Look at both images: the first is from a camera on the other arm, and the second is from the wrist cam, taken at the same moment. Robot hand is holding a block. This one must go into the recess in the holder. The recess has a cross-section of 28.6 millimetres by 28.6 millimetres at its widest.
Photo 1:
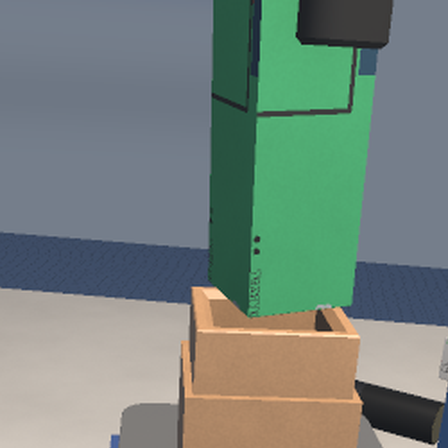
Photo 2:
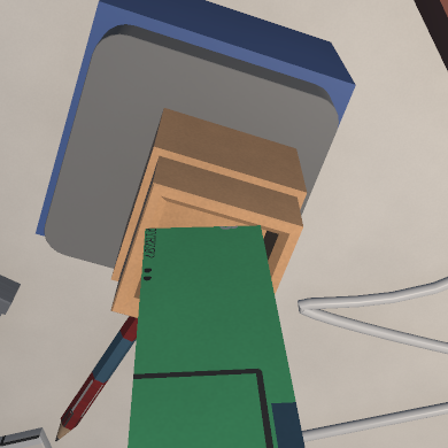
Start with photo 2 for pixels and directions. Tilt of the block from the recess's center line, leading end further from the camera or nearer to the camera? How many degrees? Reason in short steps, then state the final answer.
If it were straight, the block would be seen about 34° from end-on
It's seen about 38° from end-on
Its tail end leans 38 - 34 = 4° further from the camera, so its leading end points nearer to the camera
Answer: Nearer, 4 degrees

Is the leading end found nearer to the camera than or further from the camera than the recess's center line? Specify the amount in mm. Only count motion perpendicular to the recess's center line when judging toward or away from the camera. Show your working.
Photo 2: leading end at (203, 273), recess at (204, 270)
Photo 1: leading end at (277, 293), recess at (269, 309)
Let g be the gap along the axis, d the offset away from photo 2's camera, and s the offset to the right in photo 2
s ≈ -0.4 mm
In photo 2 it looks 0.7 mm out along the axis: 0.56 g + 0.83 d = 0.7
In photo 1 it looks 4.1 mm out along the axis: 0.96 g - 0.11 d - 0.25 s = 4.1
Solving: g = 4.0 mm, d = -1.8 mm
Answer: Nearer, 1.8 mm

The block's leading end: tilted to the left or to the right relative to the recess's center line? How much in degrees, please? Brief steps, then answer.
Leading end at (203, 273)
30 mm back along its center line: (208, 368)
If it were straight, that would be at (197, 361)
The difference has a component of 10.8 px to the right
At about 5.07 px/mm, that's 10.8 / 5.07 = 2.1 mm
Its tail end leans asin(2.1 / 30) = 4° that way, so its leading end points to the left
Answer: Left, 4 degrees

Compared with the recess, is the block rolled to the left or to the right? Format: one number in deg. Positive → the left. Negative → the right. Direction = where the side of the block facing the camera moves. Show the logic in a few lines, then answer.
Across its leading end, its midline runs from (147, 275) to (258, 271)
Matched to the recess, that would run from (149, 261) to (255, 285)
So it's rolled about 18° to the left
Answer: +18
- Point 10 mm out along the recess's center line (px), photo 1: (273, 269)
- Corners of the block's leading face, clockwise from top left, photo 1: (208, 280), (303, 271), (351, 306), (248, 318)
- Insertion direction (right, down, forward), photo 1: [-0.06, 0.91, 0.41]
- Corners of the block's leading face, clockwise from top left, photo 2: (145, 227), (260, 224), (256, 315), (148, 319)
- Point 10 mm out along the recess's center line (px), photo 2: (203, 295)
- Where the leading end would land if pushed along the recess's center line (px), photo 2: (203, 264)
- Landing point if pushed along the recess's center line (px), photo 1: (276, 308)

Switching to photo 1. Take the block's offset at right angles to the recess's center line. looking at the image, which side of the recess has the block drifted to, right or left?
right

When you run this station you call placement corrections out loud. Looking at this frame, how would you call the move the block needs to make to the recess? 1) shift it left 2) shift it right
1

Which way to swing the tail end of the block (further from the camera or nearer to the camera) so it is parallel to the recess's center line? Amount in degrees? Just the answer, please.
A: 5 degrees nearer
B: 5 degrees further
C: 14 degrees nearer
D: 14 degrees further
B

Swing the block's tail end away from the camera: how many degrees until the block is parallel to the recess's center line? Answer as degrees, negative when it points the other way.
+5
